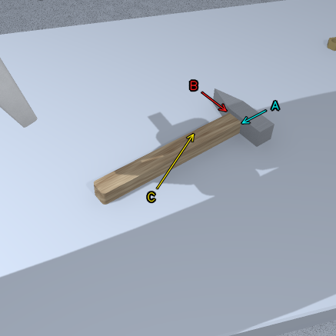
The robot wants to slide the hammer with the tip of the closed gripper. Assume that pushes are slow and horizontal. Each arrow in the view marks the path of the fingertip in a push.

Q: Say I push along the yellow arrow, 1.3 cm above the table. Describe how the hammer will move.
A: It slides, and turns clockwise by about 20° (seen from above).
